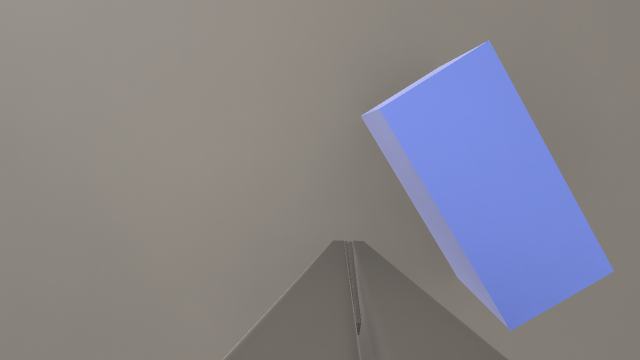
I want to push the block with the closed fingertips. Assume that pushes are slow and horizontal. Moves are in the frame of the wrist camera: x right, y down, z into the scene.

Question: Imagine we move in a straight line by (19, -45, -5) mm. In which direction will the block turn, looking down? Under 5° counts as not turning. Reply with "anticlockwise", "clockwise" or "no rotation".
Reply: clockwise
